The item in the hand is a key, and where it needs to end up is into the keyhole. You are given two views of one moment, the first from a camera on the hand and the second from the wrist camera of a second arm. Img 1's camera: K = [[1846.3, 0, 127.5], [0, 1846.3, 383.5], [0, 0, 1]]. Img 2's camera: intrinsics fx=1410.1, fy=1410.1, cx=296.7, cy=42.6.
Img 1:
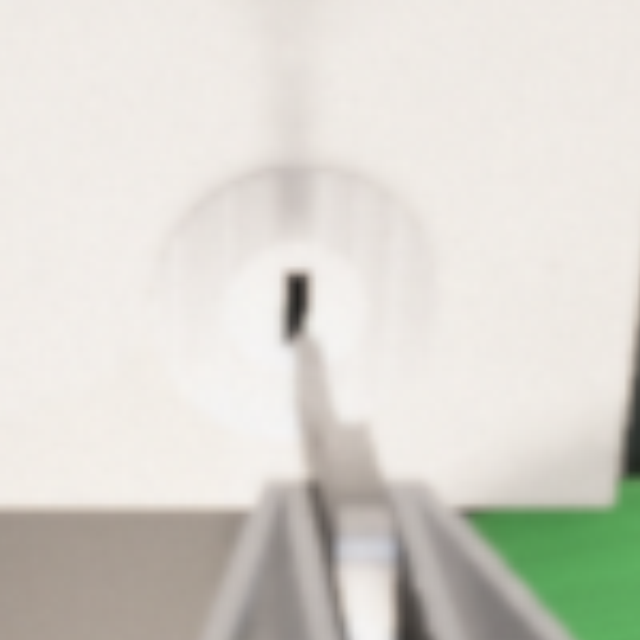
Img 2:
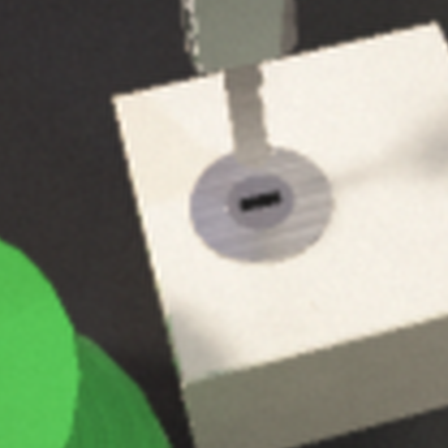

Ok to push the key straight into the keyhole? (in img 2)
Yes. It's lined up and straight, so slide it straight in.
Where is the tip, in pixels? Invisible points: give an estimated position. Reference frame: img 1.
x=305, y=356
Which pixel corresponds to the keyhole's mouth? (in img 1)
x=296, y=308
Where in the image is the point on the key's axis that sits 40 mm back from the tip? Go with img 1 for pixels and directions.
x=347, y=567
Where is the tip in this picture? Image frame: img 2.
x=256, y=162
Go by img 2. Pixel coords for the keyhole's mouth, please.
x=260, y=201
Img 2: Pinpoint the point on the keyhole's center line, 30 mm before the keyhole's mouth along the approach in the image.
x=249, y=106
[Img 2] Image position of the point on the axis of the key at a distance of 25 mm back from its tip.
x=246, y=78
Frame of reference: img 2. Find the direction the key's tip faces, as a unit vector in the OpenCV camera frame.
[0.05, 0.69, 0.73]
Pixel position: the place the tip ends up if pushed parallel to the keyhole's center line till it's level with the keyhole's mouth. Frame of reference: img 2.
x=260, y=200
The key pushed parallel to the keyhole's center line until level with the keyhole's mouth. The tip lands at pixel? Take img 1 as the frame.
x=294, y=307
